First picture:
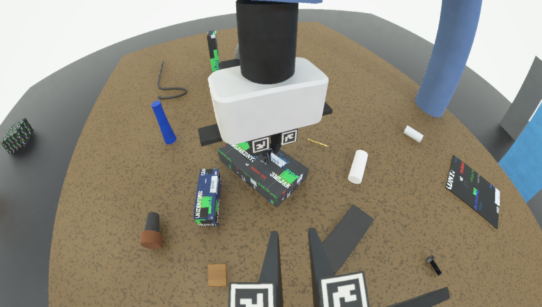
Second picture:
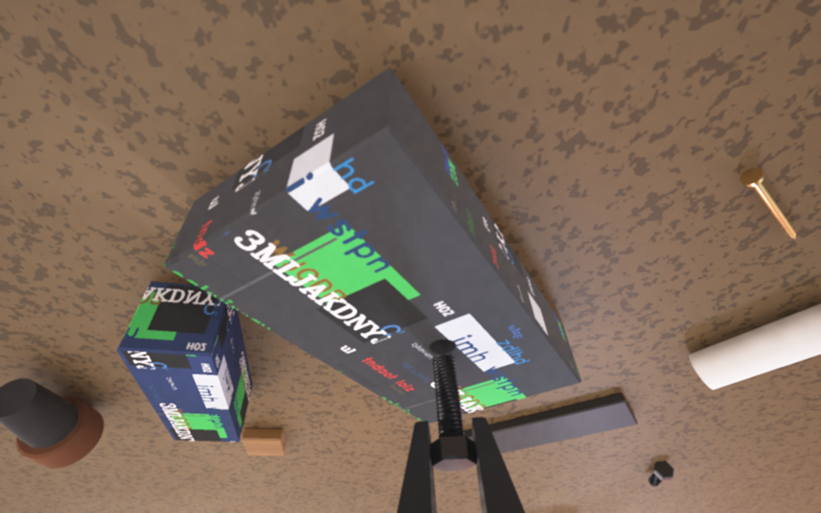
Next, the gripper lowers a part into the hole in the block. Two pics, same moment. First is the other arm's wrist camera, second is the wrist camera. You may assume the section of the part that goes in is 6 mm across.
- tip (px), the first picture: (268, 161)
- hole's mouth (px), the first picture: (267, 160)
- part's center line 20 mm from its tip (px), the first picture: (268, 150)
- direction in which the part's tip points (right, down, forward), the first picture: [0.00, 0.67, 0.75]
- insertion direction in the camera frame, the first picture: [0.00, 0.67, 0.75]
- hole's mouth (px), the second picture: (442, 346)
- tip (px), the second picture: (443, 357)
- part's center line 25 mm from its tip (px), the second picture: (453, 460)
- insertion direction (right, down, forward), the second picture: [-0.03, -0.74, 0.67]
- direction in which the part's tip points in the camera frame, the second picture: [-0.03, -0.74, 0.67]
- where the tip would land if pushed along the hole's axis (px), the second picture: (443, 353)
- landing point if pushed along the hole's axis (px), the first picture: (268, 162)

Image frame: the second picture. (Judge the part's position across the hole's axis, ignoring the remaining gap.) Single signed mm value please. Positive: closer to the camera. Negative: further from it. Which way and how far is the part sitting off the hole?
-3.5

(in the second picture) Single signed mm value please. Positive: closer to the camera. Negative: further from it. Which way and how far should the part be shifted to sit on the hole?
3.5

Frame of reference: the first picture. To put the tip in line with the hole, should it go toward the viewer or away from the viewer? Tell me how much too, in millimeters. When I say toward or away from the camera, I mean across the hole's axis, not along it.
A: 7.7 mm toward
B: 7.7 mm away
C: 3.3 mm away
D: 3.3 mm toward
C

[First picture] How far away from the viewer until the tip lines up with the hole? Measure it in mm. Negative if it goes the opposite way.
3.3

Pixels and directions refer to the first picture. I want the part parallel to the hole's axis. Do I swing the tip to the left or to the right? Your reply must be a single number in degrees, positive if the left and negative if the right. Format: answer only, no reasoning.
0.0
